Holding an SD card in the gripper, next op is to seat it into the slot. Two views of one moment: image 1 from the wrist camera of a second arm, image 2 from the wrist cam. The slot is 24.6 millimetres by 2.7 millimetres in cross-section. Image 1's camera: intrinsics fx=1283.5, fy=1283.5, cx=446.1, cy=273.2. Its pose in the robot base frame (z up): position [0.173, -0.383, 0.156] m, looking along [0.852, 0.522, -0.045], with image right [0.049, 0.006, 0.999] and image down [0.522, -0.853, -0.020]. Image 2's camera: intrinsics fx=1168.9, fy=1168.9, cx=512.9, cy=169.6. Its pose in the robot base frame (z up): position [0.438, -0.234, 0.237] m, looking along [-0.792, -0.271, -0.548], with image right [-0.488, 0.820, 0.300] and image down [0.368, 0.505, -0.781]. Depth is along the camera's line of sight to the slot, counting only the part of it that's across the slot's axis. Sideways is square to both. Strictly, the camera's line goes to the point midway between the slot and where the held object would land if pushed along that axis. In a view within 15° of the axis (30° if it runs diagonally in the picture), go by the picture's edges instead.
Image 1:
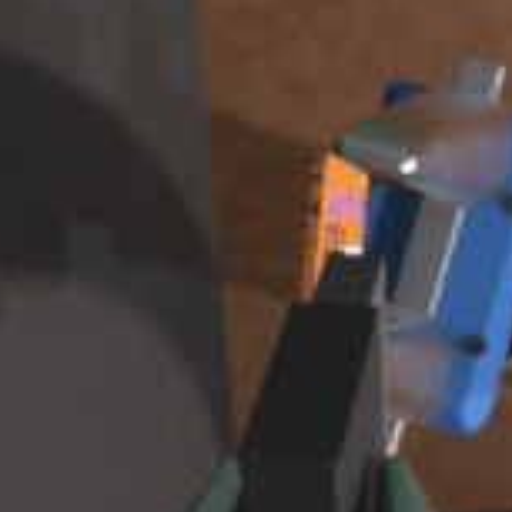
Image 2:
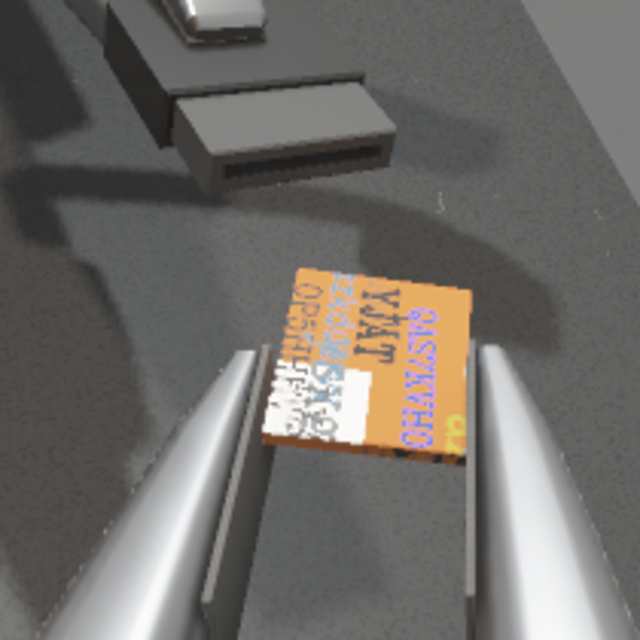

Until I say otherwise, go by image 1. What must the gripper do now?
Tilt the SD card's rear end 11 deg to the left and 30 deg toward the viewer, pivoting on its leading end. Roll it 2 deg clockwise, as seen from its rear end. Shift the SD card 10.5 mm to the right and 2.2 mm away from the viewer. Then push it straight in.
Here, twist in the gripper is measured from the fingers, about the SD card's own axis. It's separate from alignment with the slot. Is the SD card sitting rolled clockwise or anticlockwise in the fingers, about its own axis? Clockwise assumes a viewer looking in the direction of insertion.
Clockwise
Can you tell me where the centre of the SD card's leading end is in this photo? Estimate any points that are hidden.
[312, 239]
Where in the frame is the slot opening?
[359, 346]
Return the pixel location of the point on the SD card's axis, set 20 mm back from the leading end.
[340, 243]
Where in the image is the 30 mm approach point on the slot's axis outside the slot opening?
[390, 232]
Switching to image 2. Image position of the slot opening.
[305, 161]
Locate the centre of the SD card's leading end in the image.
[384, 284]
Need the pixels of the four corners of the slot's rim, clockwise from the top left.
[224, 165], [383, 143], [380, 158], [222, 181]
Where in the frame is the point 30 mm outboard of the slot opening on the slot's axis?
[403, 294]
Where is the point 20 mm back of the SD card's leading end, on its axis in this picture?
[373, 380]
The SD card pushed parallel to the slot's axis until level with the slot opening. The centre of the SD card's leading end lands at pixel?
[329, 208]
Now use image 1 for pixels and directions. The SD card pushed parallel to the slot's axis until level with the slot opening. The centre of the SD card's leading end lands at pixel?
[286, 309]
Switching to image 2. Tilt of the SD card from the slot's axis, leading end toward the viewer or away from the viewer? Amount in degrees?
22 deg away
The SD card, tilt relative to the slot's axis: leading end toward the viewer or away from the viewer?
Away
